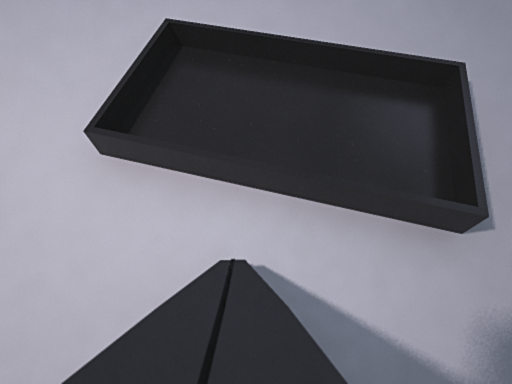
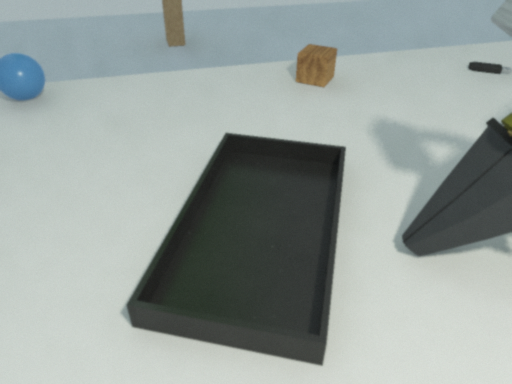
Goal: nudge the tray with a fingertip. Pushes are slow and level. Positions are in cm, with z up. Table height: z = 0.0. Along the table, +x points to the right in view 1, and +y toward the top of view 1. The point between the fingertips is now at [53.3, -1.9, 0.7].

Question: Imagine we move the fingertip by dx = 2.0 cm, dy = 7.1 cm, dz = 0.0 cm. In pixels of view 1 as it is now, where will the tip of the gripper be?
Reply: [273, 147]

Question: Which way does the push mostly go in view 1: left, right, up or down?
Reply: up

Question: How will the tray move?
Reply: It slides along with almost no turn.
